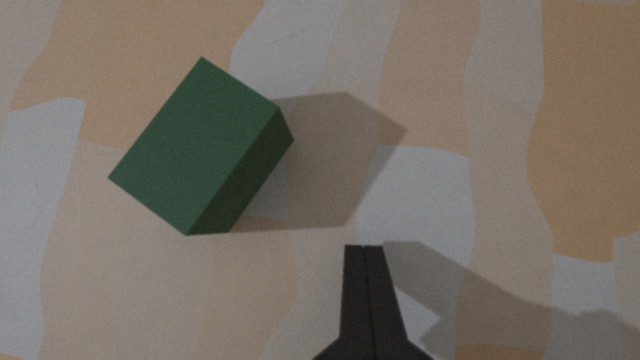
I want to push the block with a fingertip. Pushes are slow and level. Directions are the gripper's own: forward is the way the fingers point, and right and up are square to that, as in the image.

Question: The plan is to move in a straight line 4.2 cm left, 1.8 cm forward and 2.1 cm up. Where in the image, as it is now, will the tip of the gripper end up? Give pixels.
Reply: [240, 170]

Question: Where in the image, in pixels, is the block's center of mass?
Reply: [216, 155]

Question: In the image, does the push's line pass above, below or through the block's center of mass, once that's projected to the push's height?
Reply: Through it

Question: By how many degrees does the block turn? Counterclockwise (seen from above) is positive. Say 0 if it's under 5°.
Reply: 0
